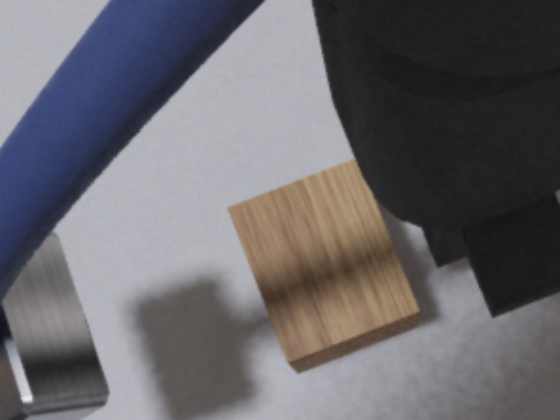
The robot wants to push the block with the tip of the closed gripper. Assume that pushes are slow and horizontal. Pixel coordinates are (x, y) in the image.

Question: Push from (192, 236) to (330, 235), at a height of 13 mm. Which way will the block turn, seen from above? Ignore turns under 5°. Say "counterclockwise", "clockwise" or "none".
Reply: clockwise
